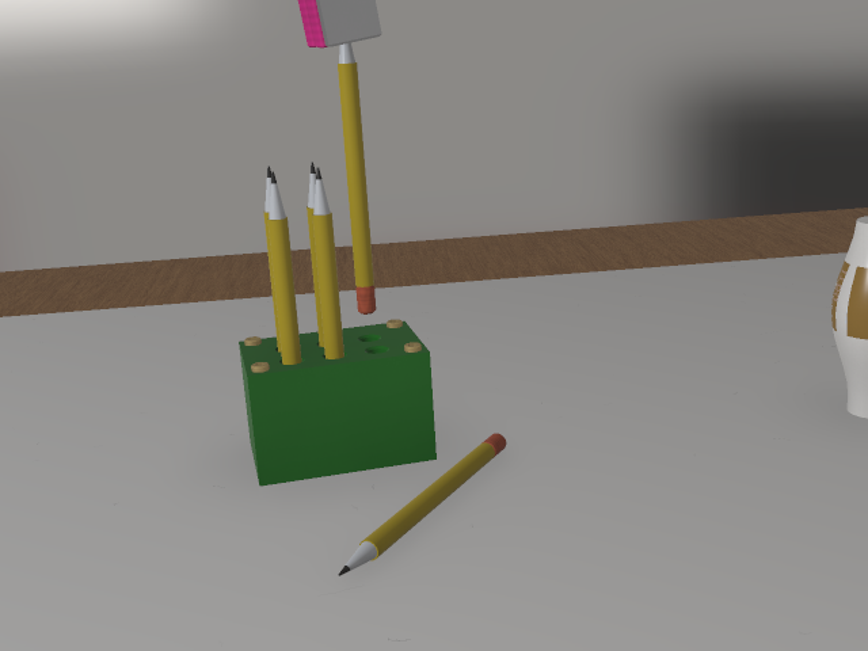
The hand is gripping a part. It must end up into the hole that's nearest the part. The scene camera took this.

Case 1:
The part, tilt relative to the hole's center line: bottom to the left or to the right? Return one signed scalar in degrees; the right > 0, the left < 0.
0.0
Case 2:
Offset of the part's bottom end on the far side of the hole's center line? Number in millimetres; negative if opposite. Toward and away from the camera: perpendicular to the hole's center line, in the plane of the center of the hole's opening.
0
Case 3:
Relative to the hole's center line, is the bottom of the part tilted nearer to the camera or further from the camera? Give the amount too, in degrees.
0.2 degrees nearer
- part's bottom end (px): (367, 312)
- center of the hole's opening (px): (369, 338)
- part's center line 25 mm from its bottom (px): (362, 252)
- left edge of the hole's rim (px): (359, 338)
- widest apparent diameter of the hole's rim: 20 px
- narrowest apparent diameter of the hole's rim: 6 px
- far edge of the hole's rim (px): (368, 335)
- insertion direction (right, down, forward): [0.06, 0.96, 0.28]
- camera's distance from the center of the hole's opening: 44.2 cm
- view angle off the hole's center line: 73.1 degrees
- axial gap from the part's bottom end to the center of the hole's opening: 11 mm
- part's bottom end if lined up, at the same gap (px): (367, 312)
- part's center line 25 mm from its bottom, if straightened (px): (362, 252)
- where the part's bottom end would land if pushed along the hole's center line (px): (369, 338)
